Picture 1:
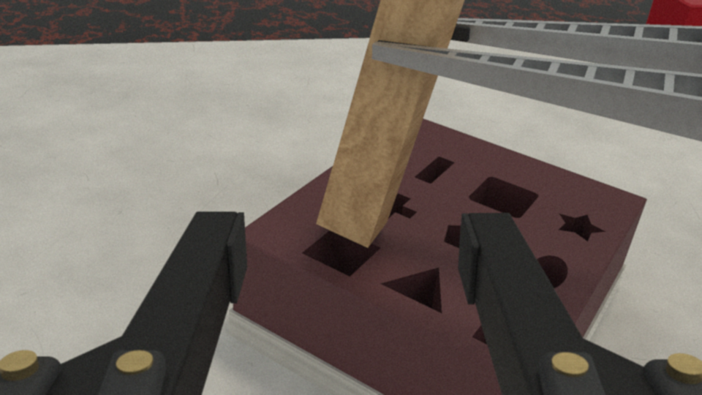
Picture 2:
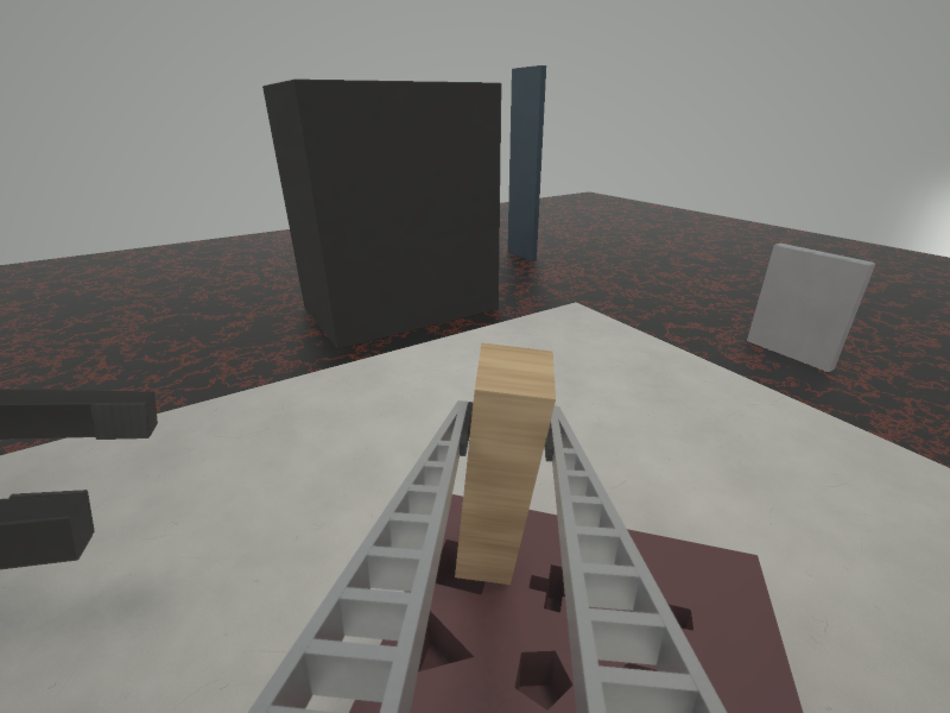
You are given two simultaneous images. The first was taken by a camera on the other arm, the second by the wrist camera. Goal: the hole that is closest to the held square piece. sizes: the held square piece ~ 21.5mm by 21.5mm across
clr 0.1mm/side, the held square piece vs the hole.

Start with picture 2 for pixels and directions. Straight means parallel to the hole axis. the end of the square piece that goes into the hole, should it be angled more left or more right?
right

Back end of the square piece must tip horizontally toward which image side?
Left

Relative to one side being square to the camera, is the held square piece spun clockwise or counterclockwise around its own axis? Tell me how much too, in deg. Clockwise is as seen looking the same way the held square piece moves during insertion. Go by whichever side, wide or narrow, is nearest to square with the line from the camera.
counterclockwise, 5°

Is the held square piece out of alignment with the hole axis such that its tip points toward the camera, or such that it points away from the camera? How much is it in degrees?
away, 9°

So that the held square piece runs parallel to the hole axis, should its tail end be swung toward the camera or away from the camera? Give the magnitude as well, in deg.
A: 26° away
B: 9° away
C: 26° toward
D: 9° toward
B

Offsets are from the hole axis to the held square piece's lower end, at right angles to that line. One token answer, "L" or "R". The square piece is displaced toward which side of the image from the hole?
R

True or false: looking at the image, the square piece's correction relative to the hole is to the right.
False

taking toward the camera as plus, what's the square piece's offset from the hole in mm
+1 mm

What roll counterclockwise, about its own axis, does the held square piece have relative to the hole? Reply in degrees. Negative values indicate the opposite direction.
11

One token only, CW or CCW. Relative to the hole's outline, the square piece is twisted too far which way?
CCW
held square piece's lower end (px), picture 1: (352, 223)
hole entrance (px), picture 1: (341, 250)
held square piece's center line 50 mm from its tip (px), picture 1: (389, 107)
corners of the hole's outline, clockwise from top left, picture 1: (301, 253), (334, 226), (381, 247), (349, 276)
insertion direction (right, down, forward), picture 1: [-0.08, 0.83, 0.55]
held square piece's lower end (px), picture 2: (484, 555)
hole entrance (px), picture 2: (463, 565)
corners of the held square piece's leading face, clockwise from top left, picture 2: (461, 528), (512, 534), (510, 584), (454, 577)
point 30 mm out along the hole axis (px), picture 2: (461, 512)
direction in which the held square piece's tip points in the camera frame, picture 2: [-0.08, 0.79, 0.60]
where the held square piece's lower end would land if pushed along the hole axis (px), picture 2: (484, 567)
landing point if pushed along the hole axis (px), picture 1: (350, 237)
